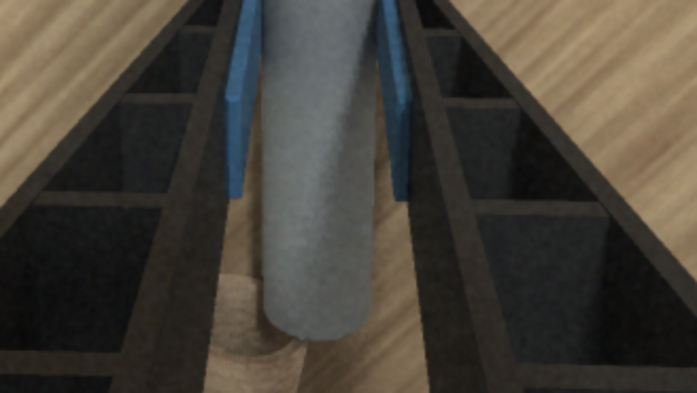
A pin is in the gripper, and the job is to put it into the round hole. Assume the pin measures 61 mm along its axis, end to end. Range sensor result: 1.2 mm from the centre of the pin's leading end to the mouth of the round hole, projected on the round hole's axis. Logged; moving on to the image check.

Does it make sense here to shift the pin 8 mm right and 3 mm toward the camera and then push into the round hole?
No. That move goes the wrong way. Tilt the pin's tail end 11.0° right, pivoting on its tip. Shift the pin 8 mm left and 3 mm toward the camera. Then slide it straight in.
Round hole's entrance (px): (240, 316)
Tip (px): (317, 309)
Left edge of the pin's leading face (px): (270, 304)
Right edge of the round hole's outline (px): (295, 331)
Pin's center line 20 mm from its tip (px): (318, 155)
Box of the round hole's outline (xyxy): [183, 280, 295, 356]
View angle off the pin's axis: 53.4°
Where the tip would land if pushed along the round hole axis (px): (314, 318)
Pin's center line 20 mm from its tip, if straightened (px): (352, 157)
